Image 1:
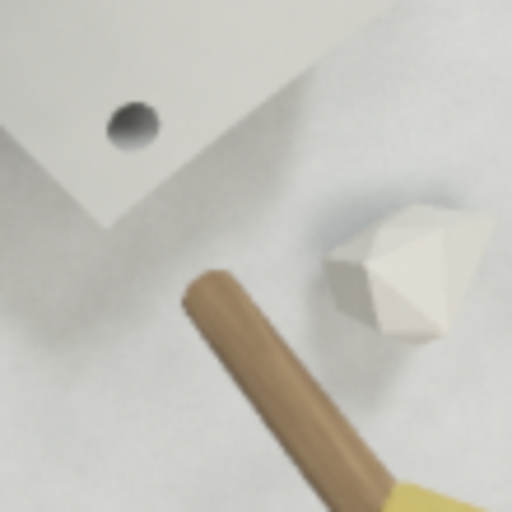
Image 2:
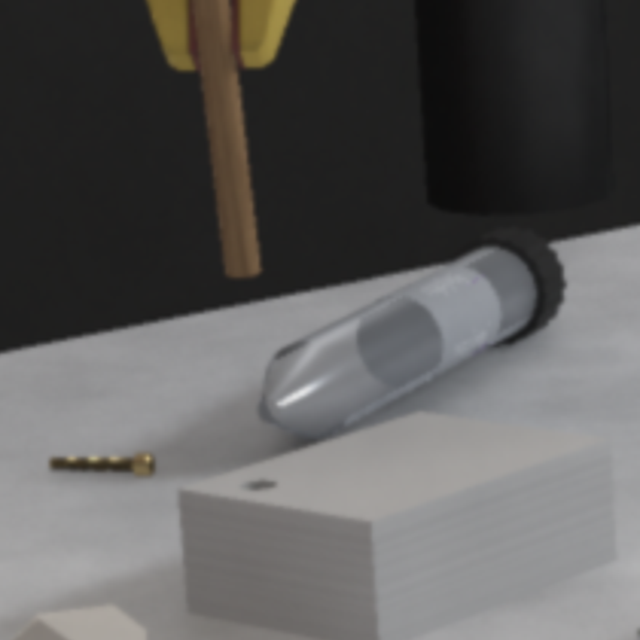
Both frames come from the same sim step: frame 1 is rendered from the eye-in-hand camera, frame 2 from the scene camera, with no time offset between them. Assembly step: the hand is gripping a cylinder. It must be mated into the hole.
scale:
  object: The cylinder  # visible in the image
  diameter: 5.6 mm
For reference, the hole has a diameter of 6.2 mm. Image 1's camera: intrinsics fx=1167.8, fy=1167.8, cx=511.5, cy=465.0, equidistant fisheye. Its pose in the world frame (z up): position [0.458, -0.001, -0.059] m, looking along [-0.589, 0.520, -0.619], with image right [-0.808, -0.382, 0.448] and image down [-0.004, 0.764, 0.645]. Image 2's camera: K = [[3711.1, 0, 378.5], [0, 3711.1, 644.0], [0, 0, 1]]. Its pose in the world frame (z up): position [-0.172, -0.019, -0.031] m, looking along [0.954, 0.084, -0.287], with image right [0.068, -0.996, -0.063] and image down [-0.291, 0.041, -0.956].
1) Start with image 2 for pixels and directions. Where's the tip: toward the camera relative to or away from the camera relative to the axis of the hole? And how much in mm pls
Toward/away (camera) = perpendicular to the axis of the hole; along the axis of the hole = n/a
0 mm

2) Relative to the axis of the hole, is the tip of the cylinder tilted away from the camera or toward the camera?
away

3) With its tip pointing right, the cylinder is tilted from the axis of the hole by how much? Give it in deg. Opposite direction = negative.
2

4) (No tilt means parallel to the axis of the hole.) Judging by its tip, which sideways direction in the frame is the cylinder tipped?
Right
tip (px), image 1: [210, 295]
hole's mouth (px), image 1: [133, 127]
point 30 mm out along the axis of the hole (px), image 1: [196, 261]
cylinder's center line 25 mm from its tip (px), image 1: [347, 477]
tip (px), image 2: [242, 271]
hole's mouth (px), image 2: [258, 485]
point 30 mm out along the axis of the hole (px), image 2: [245, 307]
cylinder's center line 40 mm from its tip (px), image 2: [214, 35]
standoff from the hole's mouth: 36 mm
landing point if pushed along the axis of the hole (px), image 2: [258, 485]
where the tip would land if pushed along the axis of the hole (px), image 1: [131, 126]
